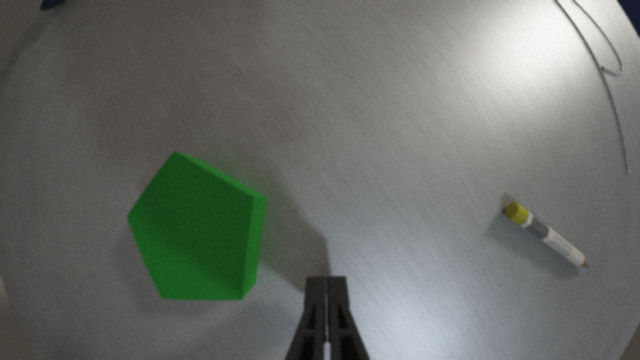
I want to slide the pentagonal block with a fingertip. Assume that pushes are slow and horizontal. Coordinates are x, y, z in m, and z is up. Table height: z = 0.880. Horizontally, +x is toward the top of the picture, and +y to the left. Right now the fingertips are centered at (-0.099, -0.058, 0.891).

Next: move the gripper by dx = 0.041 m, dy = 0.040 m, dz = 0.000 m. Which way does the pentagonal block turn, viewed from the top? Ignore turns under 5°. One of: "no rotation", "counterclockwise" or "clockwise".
counterclockwise
